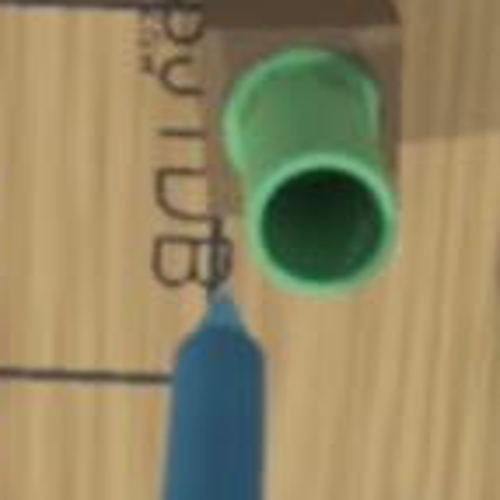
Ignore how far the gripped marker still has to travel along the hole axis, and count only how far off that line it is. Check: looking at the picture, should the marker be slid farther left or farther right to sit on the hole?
Farther right
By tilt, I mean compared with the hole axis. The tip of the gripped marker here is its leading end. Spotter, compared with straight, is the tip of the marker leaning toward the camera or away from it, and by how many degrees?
Toward the camera, 7°
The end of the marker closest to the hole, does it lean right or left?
It leans right.
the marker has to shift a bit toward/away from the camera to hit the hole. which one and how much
toward, 4 mm
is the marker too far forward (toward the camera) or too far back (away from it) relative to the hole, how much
too far back, 4 mm
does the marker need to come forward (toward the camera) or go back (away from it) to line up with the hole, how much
forward, 4 mm
